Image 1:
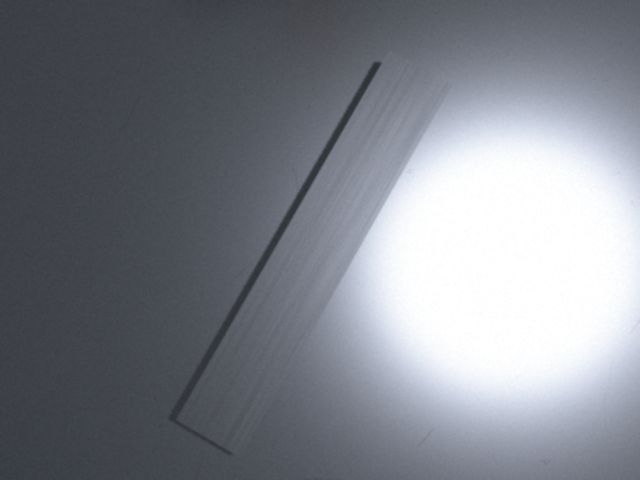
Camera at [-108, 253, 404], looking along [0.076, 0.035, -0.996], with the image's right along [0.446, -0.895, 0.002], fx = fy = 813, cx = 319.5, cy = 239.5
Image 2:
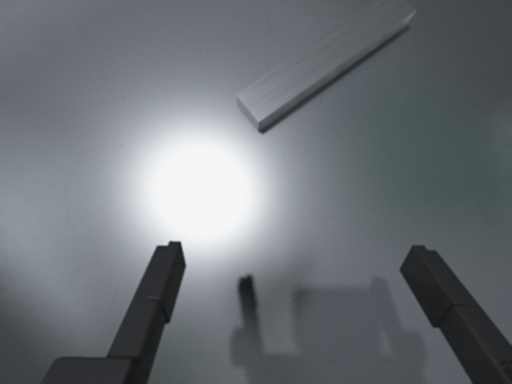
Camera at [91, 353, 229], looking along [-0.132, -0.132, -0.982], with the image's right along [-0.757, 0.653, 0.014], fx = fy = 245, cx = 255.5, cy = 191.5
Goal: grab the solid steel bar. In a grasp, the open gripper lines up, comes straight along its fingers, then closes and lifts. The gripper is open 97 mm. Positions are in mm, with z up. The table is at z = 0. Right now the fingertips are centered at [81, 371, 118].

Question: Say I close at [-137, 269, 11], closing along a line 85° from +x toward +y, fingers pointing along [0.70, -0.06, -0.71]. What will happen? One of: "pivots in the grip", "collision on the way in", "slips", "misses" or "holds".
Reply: pivots in the grip
